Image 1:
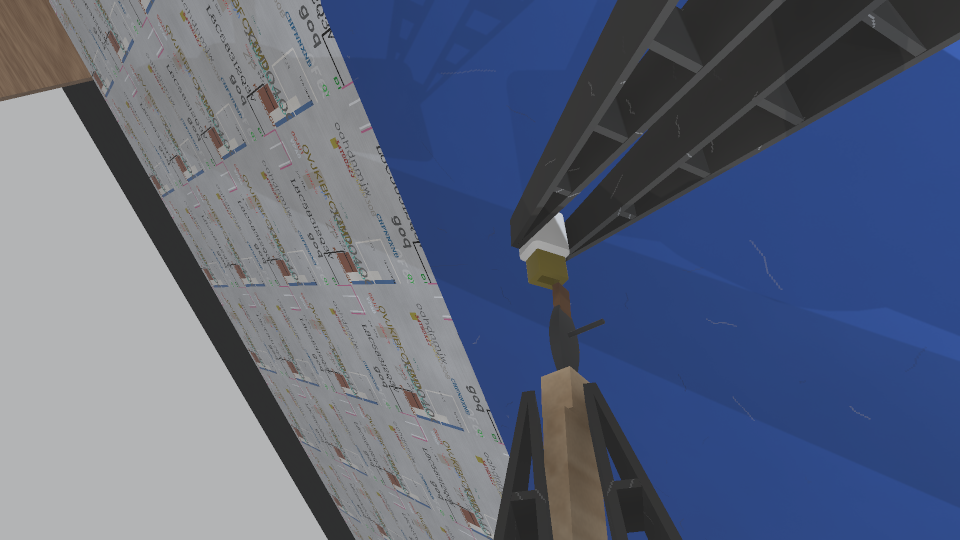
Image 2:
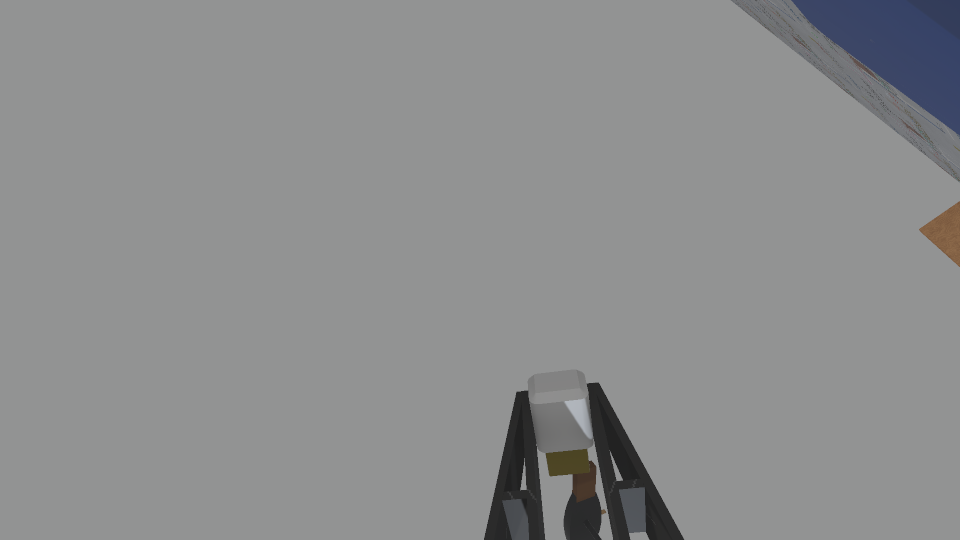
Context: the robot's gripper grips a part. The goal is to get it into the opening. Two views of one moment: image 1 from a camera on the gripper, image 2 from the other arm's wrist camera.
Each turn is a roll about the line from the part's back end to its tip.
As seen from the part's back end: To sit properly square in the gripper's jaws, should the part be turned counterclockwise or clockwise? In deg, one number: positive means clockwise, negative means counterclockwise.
29
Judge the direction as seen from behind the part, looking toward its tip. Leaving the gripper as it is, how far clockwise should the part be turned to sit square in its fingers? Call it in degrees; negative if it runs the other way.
29
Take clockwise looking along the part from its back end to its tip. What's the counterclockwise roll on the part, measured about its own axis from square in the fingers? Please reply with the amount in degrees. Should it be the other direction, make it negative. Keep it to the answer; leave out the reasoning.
29
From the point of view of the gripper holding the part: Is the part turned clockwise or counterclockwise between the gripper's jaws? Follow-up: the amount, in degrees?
29 degrees counterclockwise
